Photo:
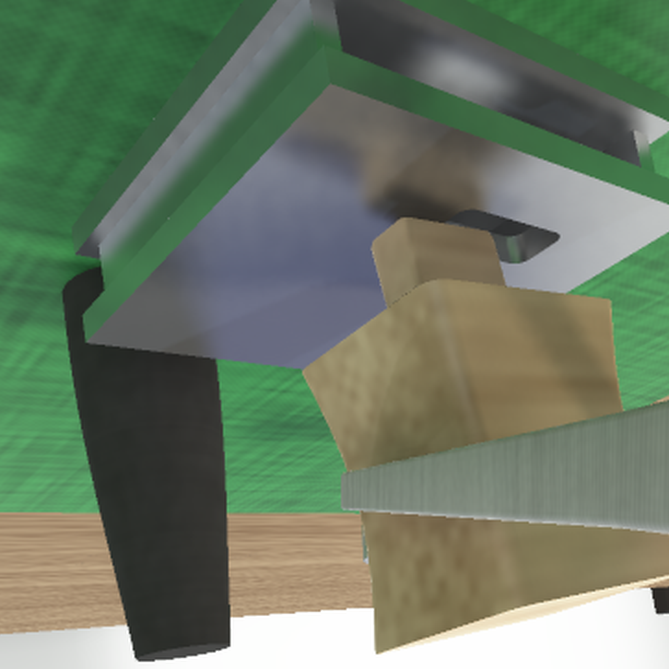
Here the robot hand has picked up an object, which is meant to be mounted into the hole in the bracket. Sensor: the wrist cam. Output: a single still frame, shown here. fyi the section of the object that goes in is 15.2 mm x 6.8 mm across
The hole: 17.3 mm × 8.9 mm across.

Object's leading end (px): [432, 237]
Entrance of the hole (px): [494, 238]
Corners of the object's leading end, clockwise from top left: [369, 243], [402, 216], [491, 231], [457, 256]
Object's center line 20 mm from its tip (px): [474, 393]
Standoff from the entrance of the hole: 1 mm
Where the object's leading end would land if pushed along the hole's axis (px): [430, 226]
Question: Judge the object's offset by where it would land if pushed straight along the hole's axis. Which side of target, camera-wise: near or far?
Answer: Near.
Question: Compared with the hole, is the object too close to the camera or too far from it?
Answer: Too close
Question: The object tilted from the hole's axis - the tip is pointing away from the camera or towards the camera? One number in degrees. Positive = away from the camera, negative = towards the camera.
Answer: -3
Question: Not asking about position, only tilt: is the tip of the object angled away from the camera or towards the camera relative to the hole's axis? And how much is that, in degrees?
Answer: 3 deg towards
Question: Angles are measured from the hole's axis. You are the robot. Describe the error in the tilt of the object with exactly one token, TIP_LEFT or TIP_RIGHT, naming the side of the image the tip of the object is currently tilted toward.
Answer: TIP_LEFT
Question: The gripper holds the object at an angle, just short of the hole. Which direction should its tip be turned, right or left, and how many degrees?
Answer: Right, 5 degrees
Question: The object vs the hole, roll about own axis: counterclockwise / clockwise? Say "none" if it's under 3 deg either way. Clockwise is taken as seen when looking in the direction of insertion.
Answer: none
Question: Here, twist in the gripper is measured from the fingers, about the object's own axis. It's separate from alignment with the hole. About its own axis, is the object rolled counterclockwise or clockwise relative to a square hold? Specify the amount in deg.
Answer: 13 deg clockwise
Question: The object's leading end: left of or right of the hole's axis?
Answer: Left
